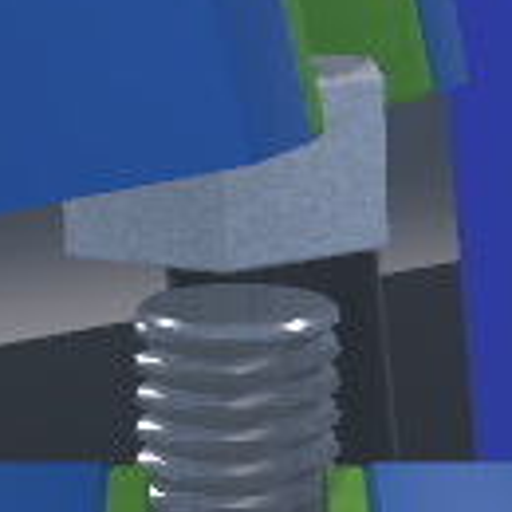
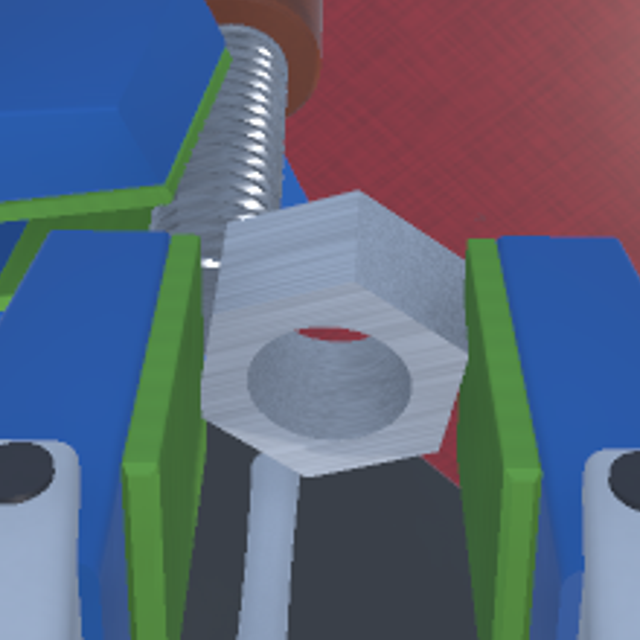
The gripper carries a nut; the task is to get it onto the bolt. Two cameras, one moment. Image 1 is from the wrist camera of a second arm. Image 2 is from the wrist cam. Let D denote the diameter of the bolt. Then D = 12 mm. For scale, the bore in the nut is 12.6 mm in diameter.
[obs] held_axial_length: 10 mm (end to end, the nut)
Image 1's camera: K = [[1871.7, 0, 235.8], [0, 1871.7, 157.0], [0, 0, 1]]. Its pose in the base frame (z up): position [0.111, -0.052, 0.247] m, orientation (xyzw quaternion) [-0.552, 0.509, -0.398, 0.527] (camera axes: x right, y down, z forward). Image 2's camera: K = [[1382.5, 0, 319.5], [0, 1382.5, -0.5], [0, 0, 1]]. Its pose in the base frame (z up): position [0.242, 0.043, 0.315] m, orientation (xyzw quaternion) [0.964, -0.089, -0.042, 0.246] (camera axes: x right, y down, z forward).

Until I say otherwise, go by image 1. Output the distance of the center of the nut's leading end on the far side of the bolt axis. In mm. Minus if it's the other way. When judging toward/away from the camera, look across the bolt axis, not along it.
12
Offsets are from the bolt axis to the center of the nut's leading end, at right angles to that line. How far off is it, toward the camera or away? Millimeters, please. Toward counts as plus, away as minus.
-12 mm
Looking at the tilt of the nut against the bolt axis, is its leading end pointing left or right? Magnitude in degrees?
2° right
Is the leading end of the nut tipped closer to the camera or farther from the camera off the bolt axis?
Farther
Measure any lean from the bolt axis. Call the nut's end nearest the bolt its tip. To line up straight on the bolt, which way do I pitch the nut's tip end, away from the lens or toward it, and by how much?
Toward the lens, 2°
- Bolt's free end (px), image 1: [237, 303]
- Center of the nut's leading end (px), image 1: [227, 233]
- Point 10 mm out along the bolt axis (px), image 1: [237, 128]
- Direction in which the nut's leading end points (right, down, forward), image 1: [0.03, 0.98, 0.17]
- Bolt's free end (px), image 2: [205, 311]
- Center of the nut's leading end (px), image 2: [335, 288]
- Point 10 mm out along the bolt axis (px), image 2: [195, 406]
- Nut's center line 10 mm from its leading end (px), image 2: [329, 383]
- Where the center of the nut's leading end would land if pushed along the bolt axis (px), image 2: [335, 272]
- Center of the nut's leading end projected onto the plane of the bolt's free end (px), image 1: [227, 261]
